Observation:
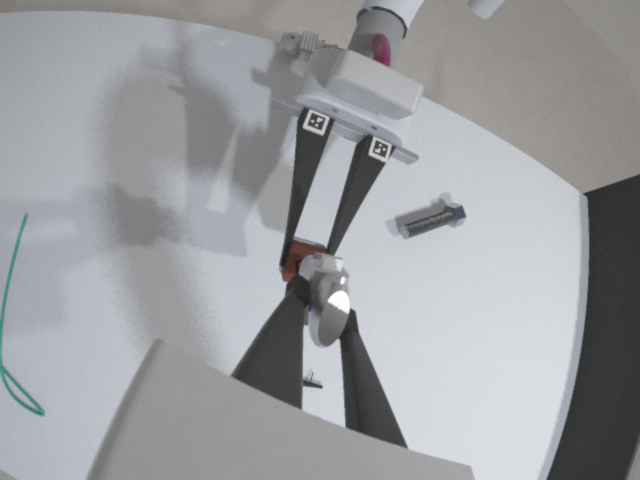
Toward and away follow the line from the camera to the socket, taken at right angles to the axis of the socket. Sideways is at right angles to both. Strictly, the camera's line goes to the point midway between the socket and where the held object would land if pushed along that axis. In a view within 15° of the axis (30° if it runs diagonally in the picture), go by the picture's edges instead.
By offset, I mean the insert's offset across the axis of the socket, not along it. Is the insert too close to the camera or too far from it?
Too close
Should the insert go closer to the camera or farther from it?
Farther
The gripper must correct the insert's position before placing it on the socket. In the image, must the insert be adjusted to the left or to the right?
To the left
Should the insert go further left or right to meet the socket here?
left
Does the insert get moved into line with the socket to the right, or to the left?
left
